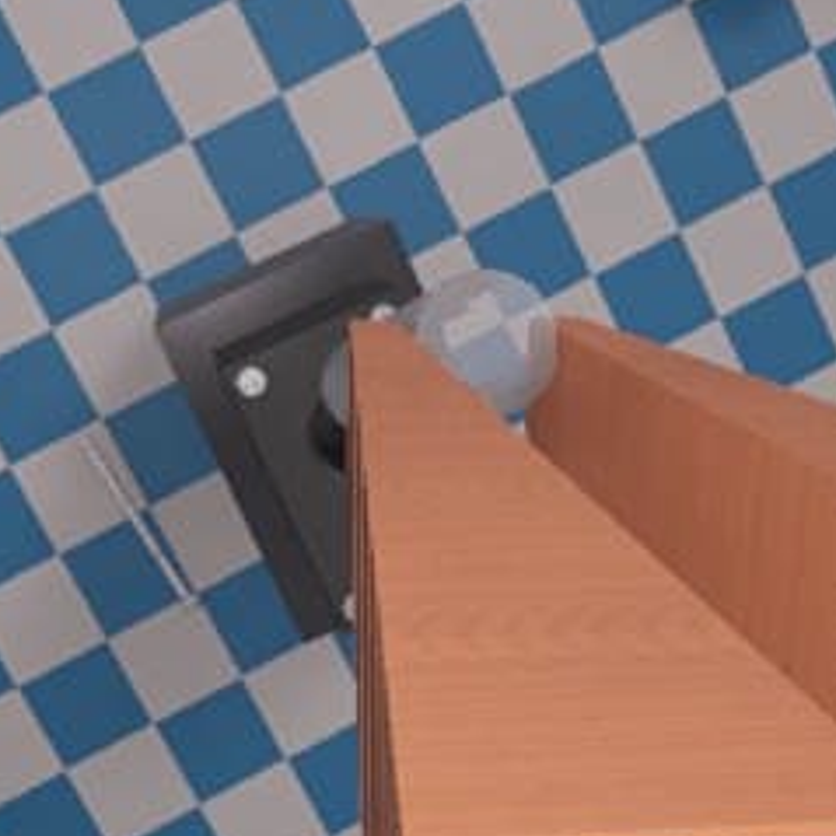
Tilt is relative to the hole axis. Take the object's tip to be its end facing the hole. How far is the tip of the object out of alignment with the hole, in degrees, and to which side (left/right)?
2 degrees, left
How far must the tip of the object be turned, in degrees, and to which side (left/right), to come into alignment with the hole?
2 degrees, right
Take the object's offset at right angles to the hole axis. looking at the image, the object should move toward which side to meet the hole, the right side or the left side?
the right side
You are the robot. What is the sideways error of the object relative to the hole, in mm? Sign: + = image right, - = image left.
-4.8 mm
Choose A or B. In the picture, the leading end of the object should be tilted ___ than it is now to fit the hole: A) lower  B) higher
B
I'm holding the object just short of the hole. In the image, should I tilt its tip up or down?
Up
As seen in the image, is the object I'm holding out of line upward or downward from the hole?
upward
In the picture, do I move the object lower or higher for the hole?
Move it lower in the picture.
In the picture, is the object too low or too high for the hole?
It's too high in the picture.
